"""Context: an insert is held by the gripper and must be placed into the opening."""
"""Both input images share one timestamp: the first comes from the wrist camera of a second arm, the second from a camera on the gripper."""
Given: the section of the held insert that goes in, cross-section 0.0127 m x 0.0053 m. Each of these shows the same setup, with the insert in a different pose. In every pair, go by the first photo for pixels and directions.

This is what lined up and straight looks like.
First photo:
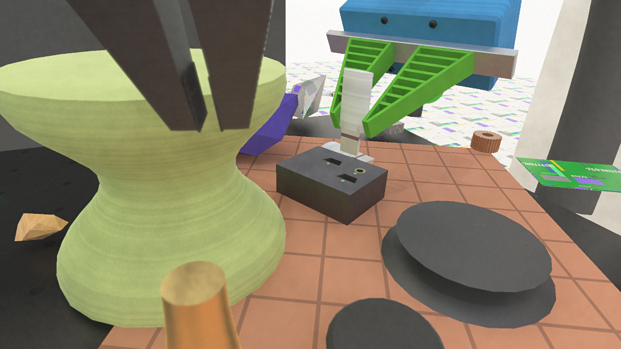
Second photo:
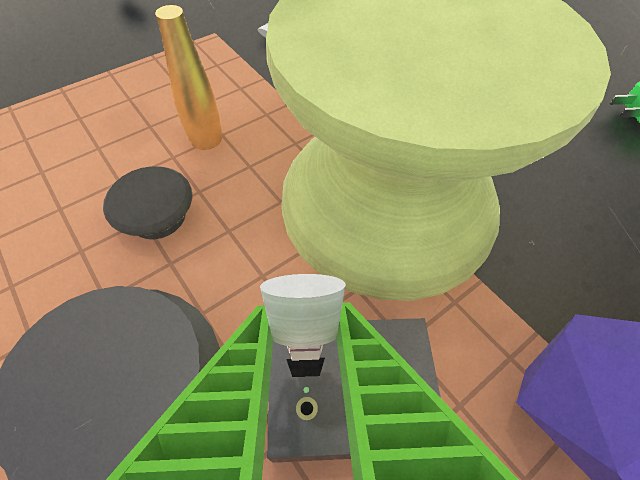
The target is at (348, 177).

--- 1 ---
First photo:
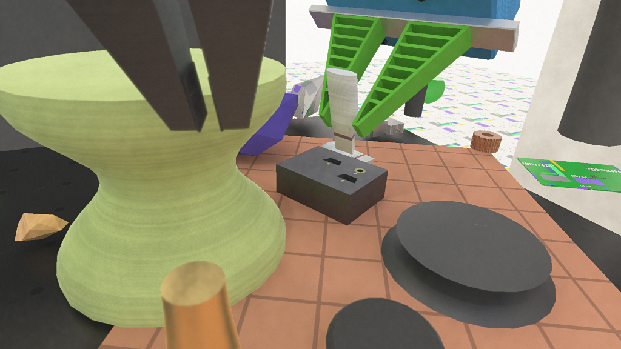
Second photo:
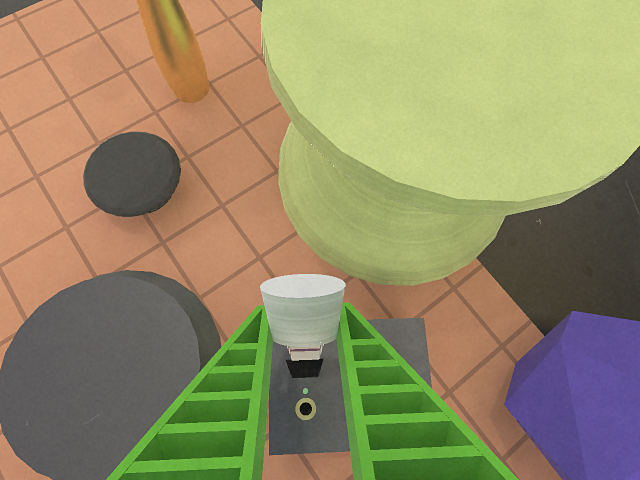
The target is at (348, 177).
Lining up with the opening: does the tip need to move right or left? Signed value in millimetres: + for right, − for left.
2.7
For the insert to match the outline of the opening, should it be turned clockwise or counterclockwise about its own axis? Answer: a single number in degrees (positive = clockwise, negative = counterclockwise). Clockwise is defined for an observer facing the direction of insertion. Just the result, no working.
0
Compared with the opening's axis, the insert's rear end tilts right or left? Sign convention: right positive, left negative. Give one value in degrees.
-7
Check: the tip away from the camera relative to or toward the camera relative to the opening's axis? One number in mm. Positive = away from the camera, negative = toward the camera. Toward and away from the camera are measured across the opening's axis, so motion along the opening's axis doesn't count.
-4.2
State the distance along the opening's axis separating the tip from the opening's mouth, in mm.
21.6 mm

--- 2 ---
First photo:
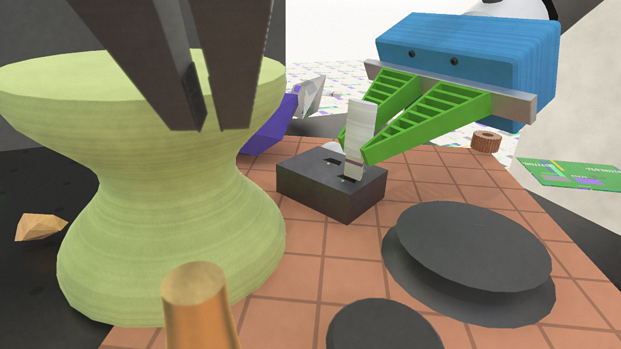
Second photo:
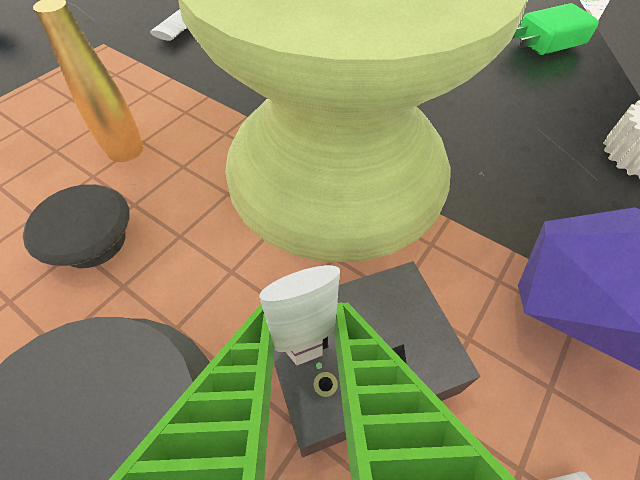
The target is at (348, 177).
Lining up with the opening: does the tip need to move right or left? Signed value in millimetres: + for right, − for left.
-3.7
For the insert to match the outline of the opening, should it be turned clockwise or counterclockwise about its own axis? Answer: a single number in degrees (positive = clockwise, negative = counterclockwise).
2
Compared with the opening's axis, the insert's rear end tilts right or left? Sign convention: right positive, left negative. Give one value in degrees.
1
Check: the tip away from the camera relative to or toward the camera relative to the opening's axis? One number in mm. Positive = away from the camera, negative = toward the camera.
1.3
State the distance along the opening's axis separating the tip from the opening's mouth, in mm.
0.6 mm

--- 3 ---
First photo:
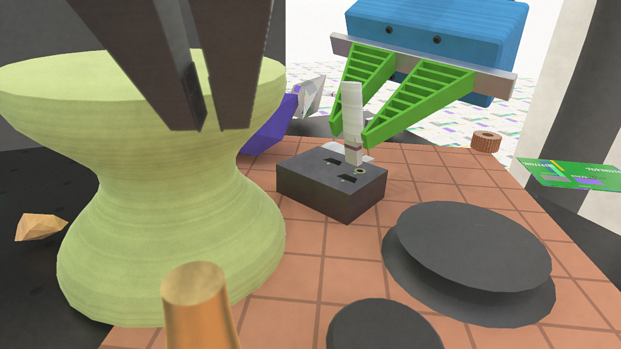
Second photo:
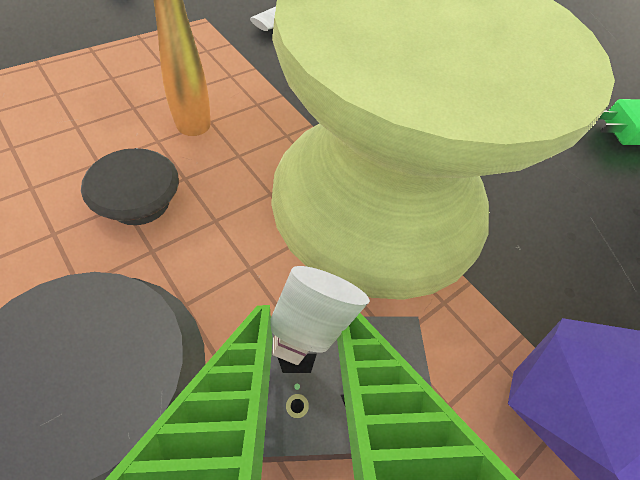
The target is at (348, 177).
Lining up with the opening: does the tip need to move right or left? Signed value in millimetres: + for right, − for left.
-3.2
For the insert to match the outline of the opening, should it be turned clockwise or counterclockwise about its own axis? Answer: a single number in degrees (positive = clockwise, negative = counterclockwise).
-20
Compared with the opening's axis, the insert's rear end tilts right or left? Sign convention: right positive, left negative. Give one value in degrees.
-8
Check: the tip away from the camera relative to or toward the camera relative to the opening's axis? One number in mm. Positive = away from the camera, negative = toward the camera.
-2.0
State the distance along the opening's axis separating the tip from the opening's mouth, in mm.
11.9 mm

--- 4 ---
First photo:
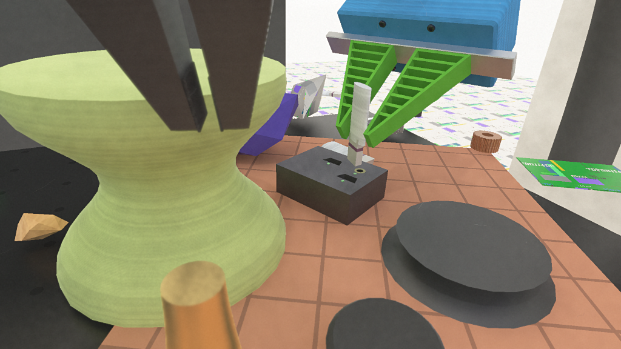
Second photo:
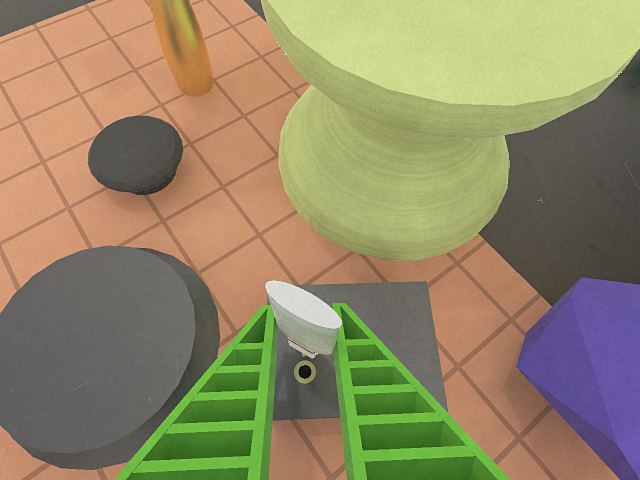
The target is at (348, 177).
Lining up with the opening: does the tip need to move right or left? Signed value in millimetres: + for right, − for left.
-3.3
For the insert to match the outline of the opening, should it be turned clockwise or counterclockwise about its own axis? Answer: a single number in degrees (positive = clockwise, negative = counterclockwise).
-32
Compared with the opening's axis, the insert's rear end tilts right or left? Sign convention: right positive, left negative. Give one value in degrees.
0
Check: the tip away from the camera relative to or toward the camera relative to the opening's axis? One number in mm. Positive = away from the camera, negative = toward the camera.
6.0
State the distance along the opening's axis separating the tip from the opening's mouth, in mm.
8.9 mm
